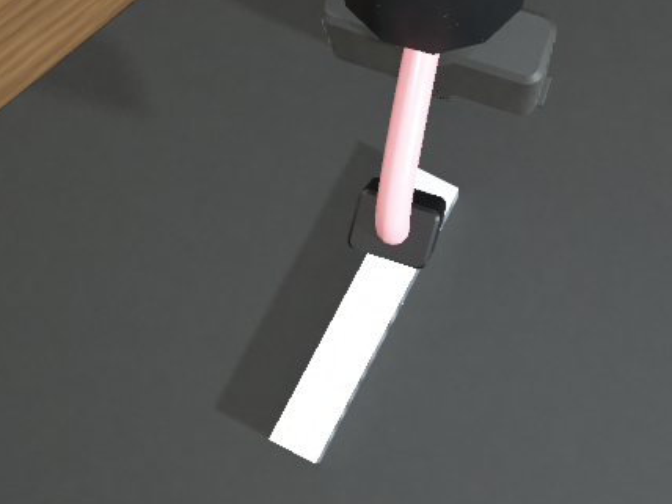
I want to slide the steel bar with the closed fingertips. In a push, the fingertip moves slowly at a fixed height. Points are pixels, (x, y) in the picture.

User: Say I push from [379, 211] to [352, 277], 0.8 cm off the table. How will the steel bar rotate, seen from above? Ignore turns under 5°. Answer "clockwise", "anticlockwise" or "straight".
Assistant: straight
